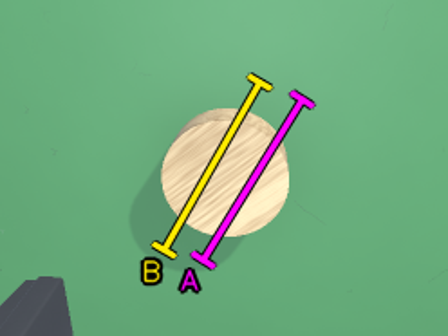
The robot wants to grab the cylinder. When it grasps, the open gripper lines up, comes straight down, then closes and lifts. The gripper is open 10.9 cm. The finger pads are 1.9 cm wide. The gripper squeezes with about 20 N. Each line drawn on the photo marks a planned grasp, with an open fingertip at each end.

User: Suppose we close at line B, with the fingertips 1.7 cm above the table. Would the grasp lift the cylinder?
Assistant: Yes.
